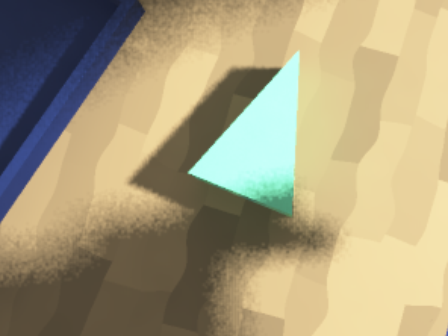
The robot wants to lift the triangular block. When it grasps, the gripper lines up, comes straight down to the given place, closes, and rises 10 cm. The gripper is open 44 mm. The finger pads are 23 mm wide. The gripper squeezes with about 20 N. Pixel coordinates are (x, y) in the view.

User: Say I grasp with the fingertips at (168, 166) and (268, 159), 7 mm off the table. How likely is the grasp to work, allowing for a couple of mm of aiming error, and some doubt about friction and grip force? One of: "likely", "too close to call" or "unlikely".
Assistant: unlikely
